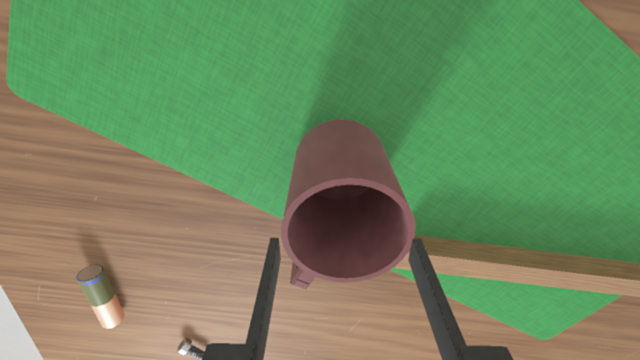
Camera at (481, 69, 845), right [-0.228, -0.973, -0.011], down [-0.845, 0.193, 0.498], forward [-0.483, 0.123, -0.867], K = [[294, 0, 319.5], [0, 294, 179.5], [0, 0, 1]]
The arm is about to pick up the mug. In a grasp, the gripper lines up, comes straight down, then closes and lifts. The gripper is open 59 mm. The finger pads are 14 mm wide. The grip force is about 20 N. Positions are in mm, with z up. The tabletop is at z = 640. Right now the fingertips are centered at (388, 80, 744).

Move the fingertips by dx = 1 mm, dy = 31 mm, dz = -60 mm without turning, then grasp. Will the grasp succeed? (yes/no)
yes

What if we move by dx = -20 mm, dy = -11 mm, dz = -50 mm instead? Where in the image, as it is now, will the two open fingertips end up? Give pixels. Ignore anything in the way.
(315, 212) and (409, 212)
